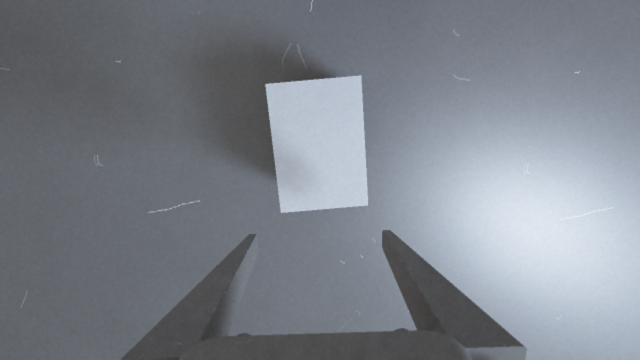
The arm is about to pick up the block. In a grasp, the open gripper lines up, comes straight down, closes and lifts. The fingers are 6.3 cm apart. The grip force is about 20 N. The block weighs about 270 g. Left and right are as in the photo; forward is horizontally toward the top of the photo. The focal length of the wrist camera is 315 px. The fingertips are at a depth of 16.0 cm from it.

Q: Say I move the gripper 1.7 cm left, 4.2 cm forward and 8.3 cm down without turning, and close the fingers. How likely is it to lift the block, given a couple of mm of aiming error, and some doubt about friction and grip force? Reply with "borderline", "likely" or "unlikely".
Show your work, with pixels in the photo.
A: Open fingertips: (252, 141) and (338, 139)
Their height above the table: 2.9 cm
Way in: a finger hits the block at (348, 152).
Answer: unlikely
